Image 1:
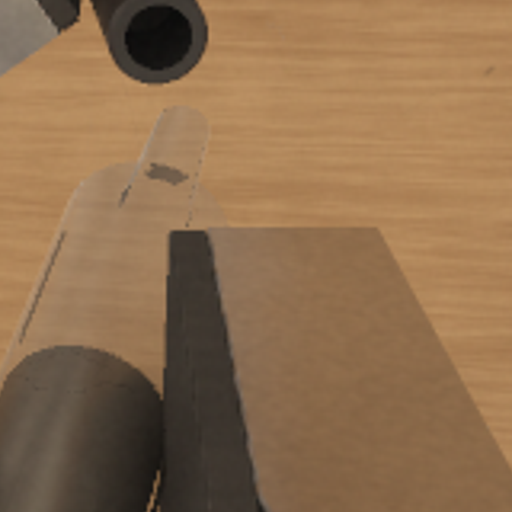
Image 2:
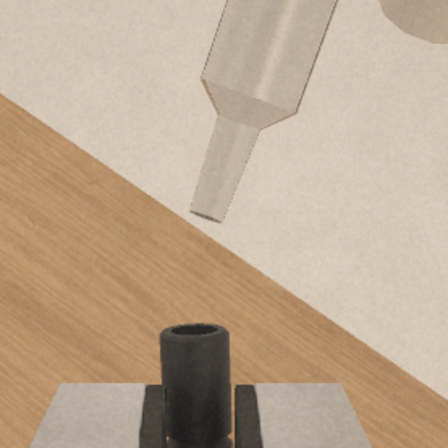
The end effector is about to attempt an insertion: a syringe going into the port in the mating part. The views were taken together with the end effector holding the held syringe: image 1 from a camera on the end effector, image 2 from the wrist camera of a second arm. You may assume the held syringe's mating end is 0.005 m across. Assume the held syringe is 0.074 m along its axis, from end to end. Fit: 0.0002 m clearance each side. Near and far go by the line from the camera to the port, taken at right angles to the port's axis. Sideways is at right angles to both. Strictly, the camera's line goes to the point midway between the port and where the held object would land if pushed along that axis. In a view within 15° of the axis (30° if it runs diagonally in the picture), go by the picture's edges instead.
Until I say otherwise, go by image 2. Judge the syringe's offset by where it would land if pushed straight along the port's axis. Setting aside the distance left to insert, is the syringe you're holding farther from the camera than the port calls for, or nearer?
Farther

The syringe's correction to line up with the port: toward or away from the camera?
Toward

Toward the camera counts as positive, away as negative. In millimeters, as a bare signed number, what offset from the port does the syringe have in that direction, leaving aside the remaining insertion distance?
-2.8

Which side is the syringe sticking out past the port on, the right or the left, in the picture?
right

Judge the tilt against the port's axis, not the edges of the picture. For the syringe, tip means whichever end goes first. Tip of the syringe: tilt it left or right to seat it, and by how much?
Right by 22°

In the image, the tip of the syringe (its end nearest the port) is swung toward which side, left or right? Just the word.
left
